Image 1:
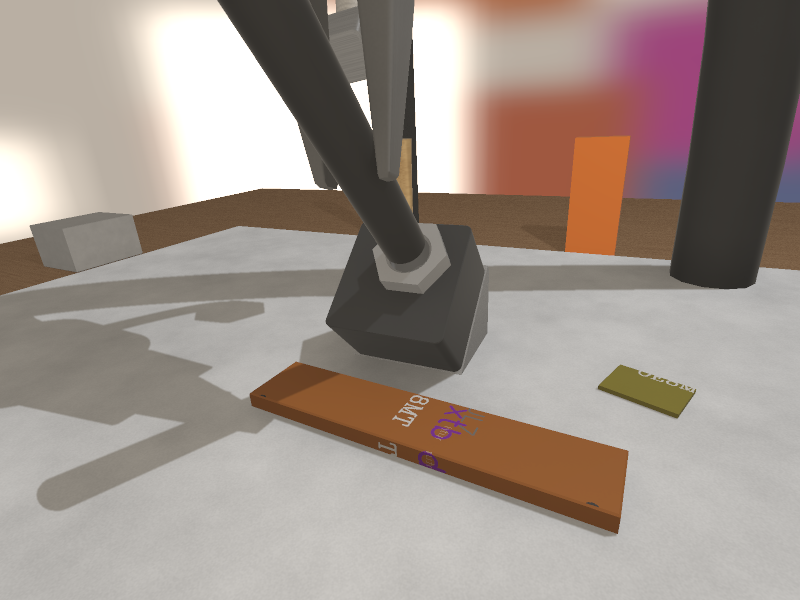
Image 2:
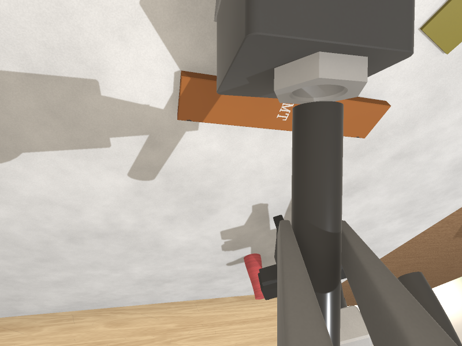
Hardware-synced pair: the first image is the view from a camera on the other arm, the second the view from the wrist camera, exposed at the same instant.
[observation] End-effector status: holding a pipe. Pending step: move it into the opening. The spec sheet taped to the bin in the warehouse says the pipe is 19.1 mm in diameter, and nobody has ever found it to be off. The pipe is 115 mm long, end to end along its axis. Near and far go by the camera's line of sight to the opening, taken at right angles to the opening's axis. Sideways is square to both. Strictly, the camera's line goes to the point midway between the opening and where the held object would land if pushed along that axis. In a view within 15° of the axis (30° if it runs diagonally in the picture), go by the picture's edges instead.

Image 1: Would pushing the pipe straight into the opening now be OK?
Yes. It's lined up and straight, so push it straight in.
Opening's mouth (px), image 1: [408, 251]
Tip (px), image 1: [404, 245]
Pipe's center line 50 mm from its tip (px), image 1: [359, 166]
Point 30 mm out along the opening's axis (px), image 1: [385, 211]
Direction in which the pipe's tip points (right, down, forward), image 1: [0.32, 0.45, 0.84]
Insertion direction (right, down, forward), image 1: [0.32, 0.45, 0.84]
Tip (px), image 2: [317, 107]
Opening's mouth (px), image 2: [317, 93]
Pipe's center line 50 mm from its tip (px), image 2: [315, 232]
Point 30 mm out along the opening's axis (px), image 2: [316, 169]
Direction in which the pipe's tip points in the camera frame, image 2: [0.00, -1.00, -0.02]
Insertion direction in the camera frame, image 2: [0.00, -1.00, -0.02]
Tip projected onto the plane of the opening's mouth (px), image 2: [317, 93]
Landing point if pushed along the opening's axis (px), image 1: [408, 251]
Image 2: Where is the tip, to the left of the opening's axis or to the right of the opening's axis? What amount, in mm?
0 mm
